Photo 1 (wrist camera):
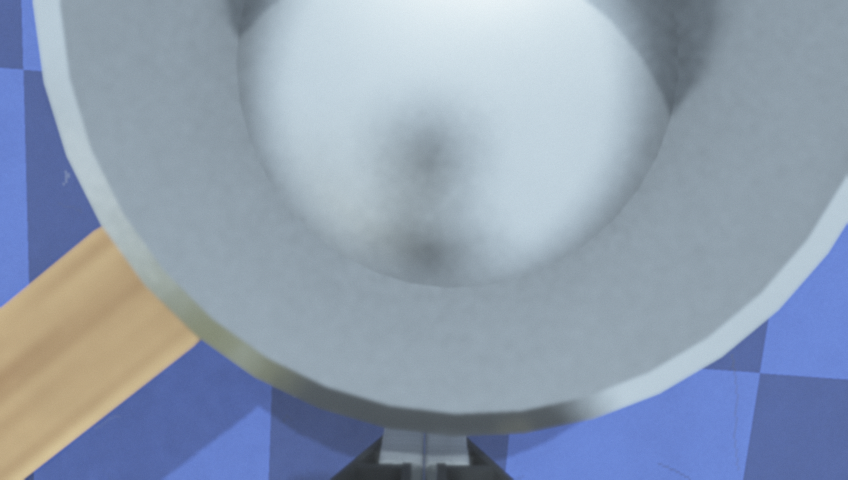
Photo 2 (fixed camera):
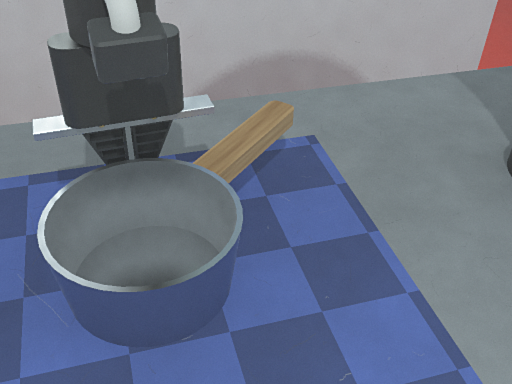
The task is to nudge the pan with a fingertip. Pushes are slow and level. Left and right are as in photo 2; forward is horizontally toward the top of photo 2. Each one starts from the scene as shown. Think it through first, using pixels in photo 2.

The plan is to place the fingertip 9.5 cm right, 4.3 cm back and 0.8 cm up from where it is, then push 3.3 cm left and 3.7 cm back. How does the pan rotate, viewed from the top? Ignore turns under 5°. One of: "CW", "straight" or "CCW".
Center of mass: (156, 248)
Path: (266, 224) to (213, 264)
Looking along the push, its line passes 3.3 cm left of the center of mass.
Pushing on the left turns it clockwise.
Answer: CW

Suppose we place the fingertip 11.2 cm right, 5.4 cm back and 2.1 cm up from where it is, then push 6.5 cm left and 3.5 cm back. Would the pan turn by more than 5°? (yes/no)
Center of mass: (156, 248)
Path: (293, 221) to (186, 259)
Looking along the push, its line passes 2.6 cm left of the center of mass.
Pushing on the left turns it clockwise.
Answer: yes

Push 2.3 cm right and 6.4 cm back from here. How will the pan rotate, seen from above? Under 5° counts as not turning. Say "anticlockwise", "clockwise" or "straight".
Center of mass: (156, 248)
Path: (136, 191) to (154, 253)
Looking along the push, its line passes 0.1 cm right of the center of mass.
That leaves almost no lever to turn it.
Answer: straight

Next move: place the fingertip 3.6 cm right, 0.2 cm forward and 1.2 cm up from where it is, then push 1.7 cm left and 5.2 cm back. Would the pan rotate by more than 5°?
Center of mass: (156, 248)
Path: (185, 177) to (150, 224)
Looking along the push, its line passes 1.3 cm right of the center of mass.
Pushing on the right turns it counterclockwise.
Answer: Yes

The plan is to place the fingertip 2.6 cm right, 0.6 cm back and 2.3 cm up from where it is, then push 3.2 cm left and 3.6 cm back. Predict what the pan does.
Center of mass: (156, 248)
Path: (168, 171) to (112, 203)
Looking along the push, its line passes 4.3 cm right of the center of mass.
Pushing on the right turns it counterclockwise.
Answer: It slides, and turns counterclockwise by about 30° (seen from above).
